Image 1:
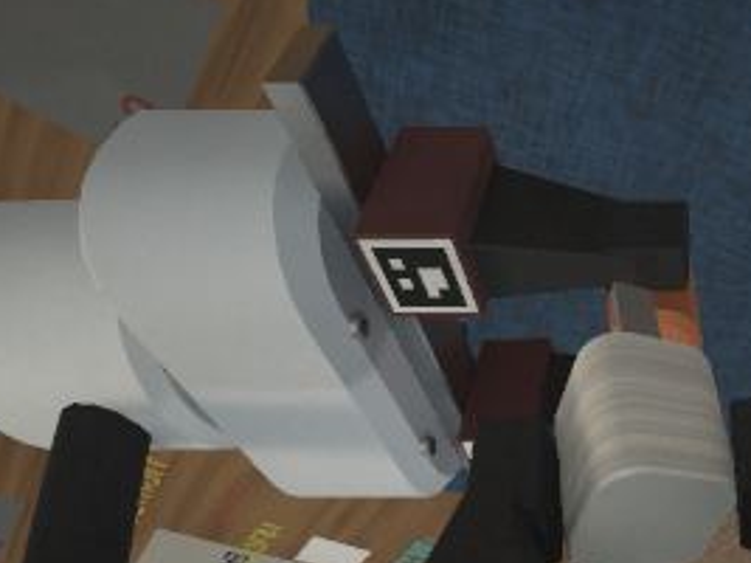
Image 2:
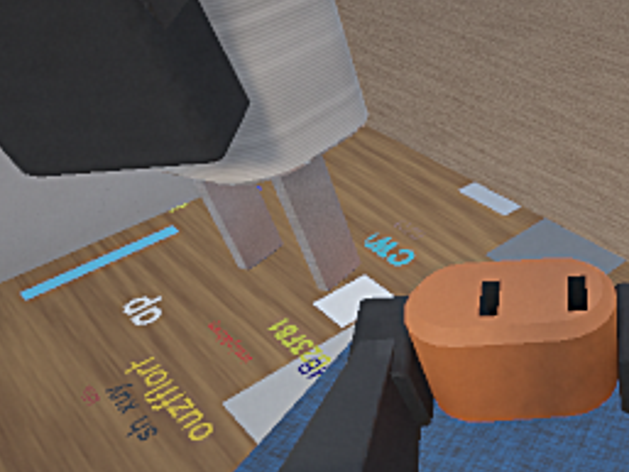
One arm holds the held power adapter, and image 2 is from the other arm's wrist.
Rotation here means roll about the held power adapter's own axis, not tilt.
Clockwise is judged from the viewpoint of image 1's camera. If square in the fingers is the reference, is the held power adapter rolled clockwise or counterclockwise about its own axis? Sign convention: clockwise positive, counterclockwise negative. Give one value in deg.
28

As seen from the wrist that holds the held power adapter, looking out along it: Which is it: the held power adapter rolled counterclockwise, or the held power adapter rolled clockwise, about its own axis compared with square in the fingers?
Clockwise

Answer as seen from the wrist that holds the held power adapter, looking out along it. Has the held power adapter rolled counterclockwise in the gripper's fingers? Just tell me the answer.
No

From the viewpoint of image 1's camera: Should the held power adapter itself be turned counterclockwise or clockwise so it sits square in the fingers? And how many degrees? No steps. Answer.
Counterclockwise, 28°
